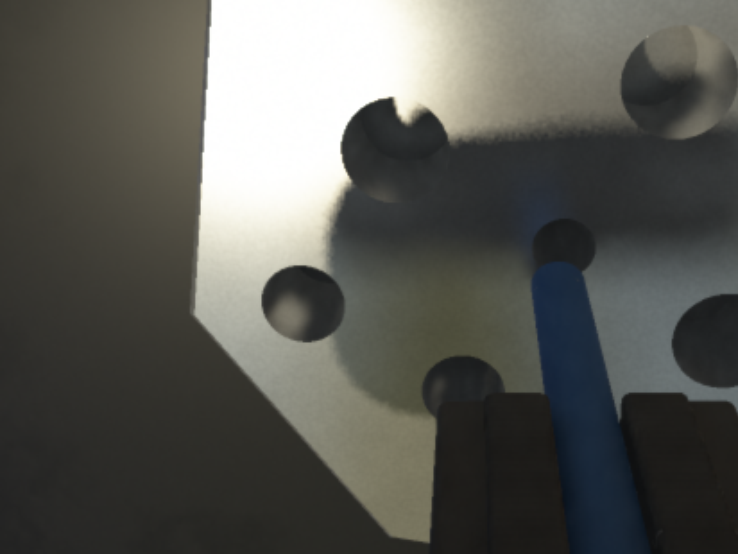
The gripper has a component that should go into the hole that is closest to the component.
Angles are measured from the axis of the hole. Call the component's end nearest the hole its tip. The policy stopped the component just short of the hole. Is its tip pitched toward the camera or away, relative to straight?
Its tip is pitched toward the camera.

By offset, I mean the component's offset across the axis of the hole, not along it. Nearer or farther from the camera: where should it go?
nearer

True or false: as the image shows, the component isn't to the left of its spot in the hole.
False
